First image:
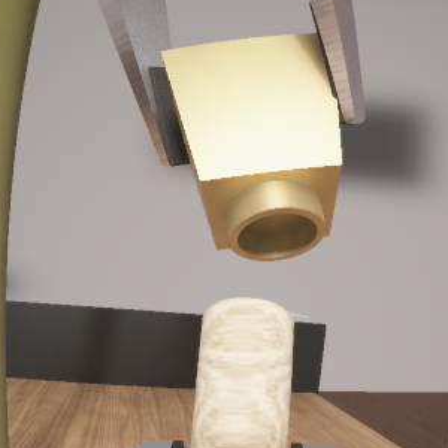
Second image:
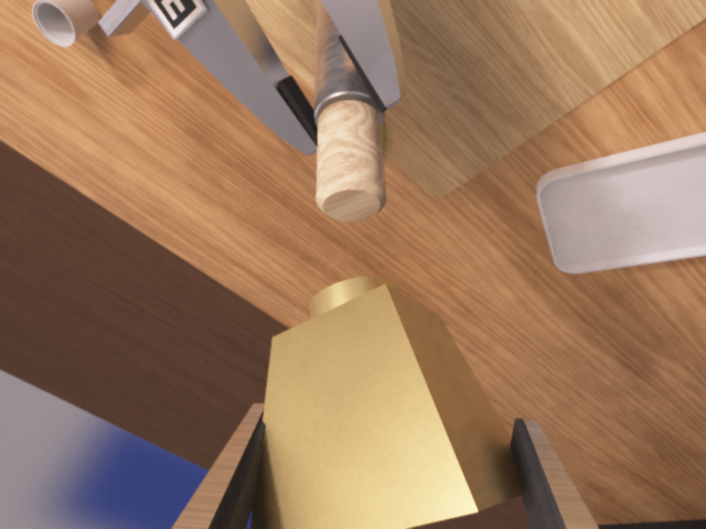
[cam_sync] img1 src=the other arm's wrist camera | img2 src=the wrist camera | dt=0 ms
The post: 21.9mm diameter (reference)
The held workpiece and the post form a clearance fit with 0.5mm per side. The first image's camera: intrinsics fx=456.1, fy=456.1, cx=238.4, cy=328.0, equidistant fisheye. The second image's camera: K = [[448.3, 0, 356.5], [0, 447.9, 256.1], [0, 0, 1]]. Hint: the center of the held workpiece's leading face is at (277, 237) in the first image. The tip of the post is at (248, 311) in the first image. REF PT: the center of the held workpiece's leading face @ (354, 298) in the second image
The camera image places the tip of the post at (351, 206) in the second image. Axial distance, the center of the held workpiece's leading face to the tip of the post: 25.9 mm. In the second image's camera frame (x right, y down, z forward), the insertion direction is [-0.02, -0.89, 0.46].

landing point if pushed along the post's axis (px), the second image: (352, 226)
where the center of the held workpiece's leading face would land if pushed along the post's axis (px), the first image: (273, 324)
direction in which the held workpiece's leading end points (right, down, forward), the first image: [0.11, 0.93, -0.36]
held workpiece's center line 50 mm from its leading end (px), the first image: (254, 117)
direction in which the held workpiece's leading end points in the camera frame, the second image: [-0.21, -0.84, 0.49]
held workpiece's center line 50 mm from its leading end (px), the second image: (396, 475)
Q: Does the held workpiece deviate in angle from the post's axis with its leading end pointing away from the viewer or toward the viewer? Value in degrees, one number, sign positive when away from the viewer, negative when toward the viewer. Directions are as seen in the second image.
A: +3
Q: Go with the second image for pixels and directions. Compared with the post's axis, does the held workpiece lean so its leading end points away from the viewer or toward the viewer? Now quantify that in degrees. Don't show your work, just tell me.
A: away, 3°
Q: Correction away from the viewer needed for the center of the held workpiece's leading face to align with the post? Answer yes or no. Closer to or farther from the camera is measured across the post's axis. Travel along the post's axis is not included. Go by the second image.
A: no
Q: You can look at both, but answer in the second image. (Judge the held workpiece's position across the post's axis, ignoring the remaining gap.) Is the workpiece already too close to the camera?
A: No
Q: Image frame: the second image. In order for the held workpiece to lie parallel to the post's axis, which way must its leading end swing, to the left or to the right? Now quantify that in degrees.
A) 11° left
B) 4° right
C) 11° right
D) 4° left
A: C
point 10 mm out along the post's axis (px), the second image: (352, 234)
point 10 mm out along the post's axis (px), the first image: (251, 273)
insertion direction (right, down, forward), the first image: [-0.07, 0.95, -0.29]
